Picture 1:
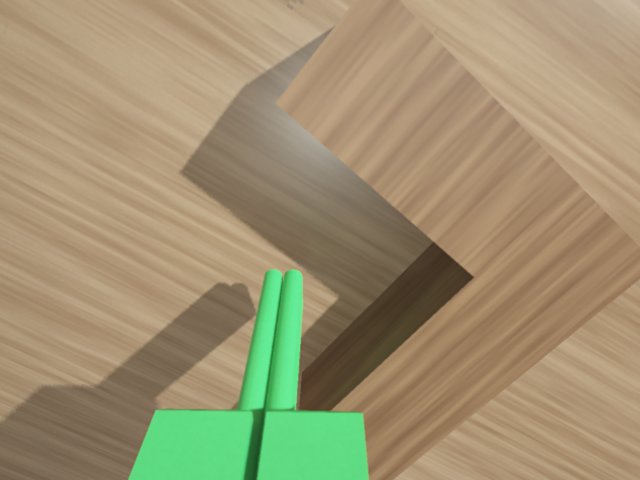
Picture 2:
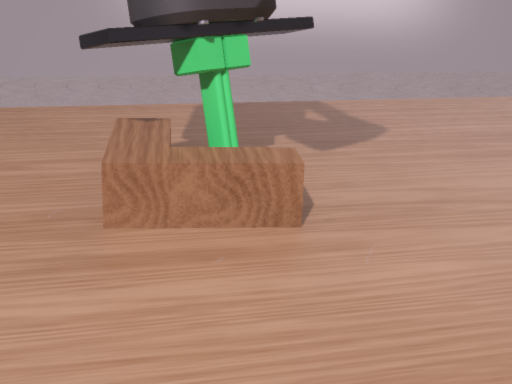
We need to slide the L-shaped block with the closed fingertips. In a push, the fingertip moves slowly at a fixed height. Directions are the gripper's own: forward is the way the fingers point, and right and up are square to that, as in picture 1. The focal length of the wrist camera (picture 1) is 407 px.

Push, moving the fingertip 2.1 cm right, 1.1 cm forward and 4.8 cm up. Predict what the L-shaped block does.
It slides, and turns clockwise by about 20° (seen from above).
